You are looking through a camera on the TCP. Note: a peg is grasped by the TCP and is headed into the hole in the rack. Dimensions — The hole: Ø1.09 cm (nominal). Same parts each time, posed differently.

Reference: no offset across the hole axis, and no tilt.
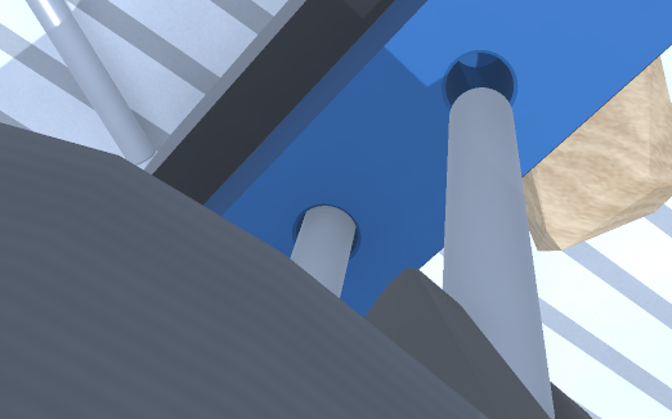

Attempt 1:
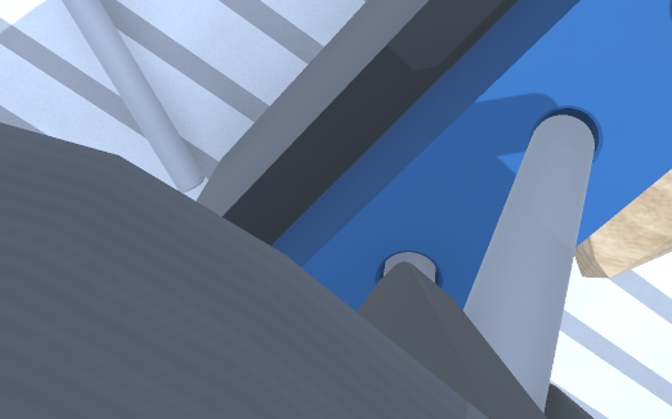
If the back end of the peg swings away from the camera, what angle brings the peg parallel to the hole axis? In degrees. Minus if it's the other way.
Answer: +6
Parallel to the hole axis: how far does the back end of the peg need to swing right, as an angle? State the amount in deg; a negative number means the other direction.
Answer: +9
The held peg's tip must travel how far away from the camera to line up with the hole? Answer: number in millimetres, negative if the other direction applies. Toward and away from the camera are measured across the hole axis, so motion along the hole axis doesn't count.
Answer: +6
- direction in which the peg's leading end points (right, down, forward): [0.22, -0.48, 0.85]
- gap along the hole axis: 16 mm

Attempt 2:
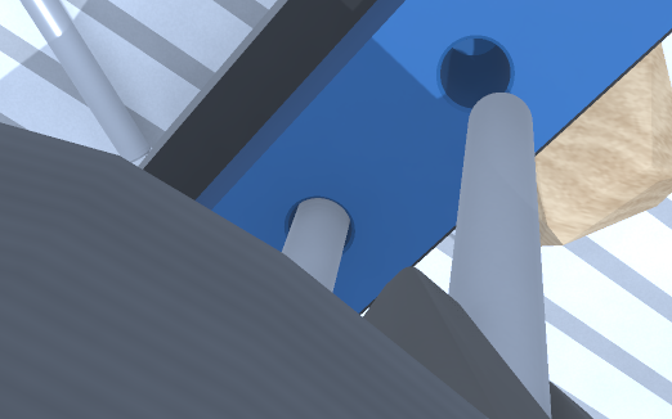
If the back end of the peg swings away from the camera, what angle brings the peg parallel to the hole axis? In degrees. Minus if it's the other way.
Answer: +1
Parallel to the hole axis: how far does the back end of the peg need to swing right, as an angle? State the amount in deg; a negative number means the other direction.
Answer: +2
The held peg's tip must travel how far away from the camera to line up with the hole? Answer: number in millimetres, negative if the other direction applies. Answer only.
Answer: -4
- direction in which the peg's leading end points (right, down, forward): [0.08, -0.52, 0.85]
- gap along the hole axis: 11 mm

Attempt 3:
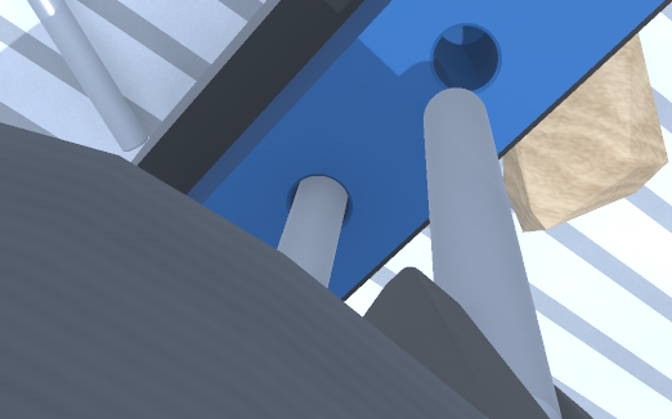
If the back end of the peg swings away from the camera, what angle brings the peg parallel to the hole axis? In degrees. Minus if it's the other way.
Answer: 0
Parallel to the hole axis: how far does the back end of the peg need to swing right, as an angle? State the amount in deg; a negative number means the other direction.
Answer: -2
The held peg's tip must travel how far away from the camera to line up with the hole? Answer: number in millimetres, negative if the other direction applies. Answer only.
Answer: -2
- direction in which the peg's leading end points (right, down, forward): [-0.02, -0.53, 0.85]
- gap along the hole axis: 24 mm

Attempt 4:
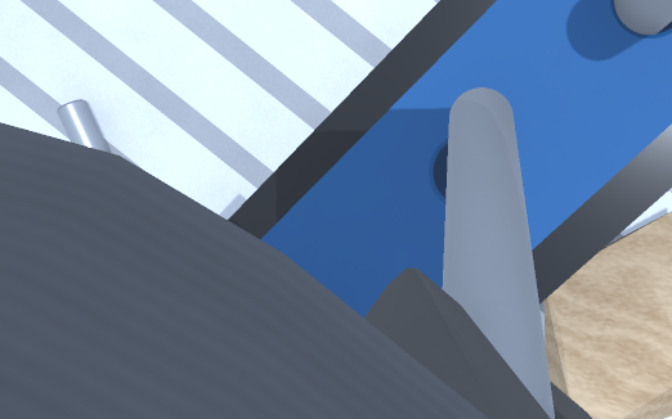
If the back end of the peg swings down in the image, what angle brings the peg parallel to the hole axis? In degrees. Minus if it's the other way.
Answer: -18
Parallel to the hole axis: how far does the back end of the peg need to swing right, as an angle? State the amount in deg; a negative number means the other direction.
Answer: -5
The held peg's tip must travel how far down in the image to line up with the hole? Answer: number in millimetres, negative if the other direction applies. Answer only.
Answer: +8
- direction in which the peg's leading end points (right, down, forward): [0.04, -0.53, 0.85]
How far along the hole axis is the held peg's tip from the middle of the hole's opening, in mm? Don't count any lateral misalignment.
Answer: Hard to tell from nearly end-on: about 1 to 17 mm. A look from the side would settle it.

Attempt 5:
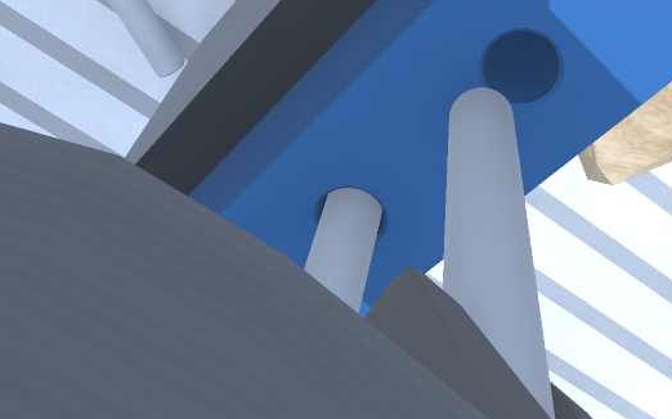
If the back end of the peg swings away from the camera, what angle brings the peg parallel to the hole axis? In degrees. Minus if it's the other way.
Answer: +9
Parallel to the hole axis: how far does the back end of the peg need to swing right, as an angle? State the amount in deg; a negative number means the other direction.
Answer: -3
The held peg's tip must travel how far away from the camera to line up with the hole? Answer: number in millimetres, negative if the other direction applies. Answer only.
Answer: -7
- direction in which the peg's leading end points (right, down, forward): [0.04, -0.53, 0.85]
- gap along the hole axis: 1 mm

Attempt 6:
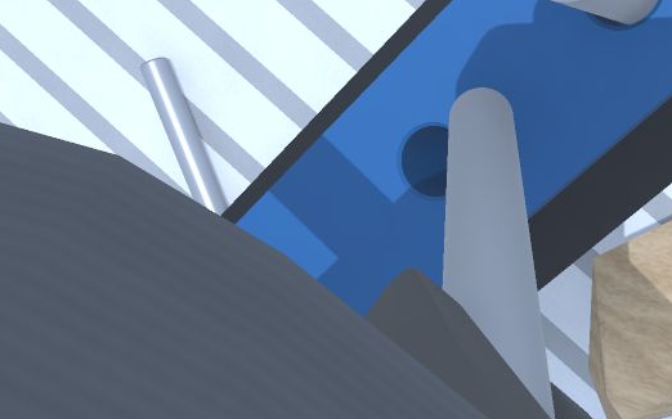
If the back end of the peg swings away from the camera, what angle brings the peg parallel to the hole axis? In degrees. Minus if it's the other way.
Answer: +11
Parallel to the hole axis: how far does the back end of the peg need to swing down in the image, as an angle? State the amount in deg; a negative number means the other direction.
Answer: -19
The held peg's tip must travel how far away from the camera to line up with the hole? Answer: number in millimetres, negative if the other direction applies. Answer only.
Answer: +10
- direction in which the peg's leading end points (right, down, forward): [0.04, -0.53, 0.85]
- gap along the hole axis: 4 mm

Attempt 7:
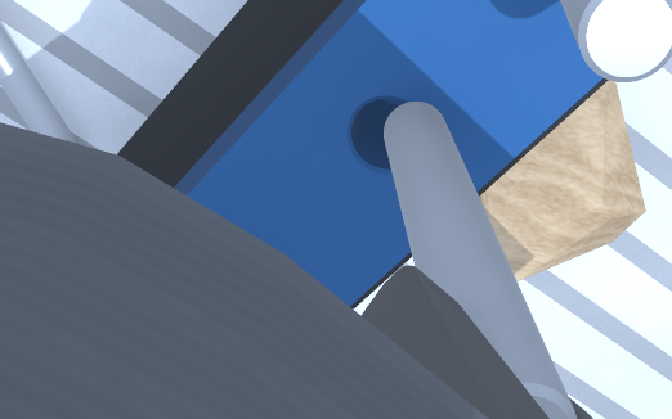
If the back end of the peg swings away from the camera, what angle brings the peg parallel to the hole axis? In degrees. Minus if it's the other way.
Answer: +3
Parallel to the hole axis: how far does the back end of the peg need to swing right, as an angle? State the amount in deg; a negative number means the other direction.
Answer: -8
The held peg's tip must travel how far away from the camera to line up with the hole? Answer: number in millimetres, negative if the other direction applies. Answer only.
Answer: +2
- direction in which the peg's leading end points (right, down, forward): [-0.10, -0.50, 0.86]
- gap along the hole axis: 1 mm
